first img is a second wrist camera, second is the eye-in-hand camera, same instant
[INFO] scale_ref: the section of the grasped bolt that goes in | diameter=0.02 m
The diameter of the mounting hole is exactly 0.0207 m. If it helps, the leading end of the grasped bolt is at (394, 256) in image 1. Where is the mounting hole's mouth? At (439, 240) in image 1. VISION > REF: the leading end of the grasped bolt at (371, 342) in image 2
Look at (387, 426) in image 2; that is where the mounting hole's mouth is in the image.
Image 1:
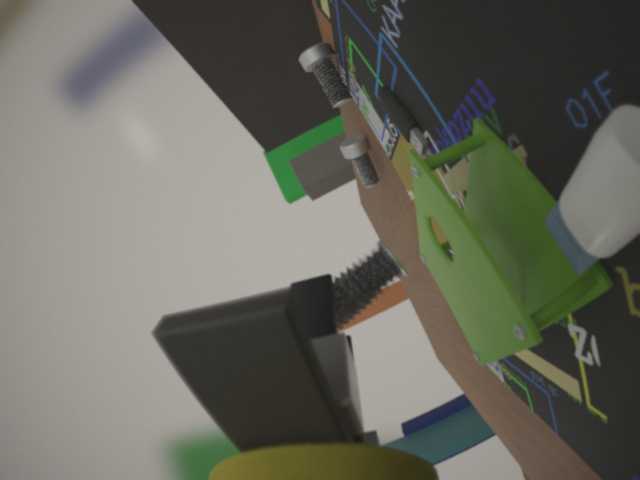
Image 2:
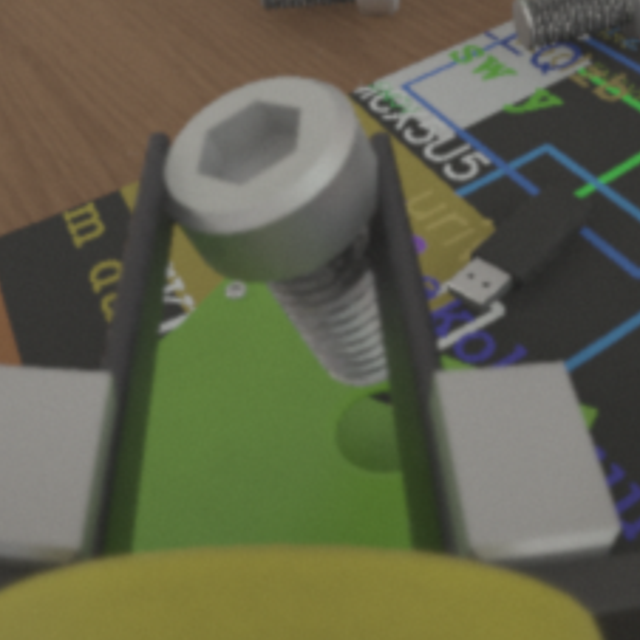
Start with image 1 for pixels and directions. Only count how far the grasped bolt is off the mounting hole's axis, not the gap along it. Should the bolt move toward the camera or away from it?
toward
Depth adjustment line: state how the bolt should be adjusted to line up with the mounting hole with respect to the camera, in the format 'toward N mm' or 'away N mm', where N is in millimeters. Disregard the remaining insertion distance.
toward 6 mm
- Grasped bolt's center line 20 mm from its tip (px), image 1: (357, 287)
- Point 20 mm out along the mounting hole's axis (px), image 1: (396, 262)
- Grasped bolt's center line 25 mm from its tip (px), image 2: (323, 264)
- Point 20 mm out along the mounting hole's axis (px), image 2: (376, 365)
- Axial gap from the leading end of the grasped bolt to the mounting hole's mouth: 19 mm
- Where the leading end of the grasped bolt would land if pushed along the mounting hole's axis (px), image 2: (382, 402)
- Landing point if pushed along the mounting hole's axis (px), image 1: (433, 236)
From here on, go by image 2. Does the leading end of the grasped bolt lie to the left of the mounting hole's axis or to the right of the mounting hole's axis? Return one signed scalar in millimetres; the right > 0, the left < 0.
0
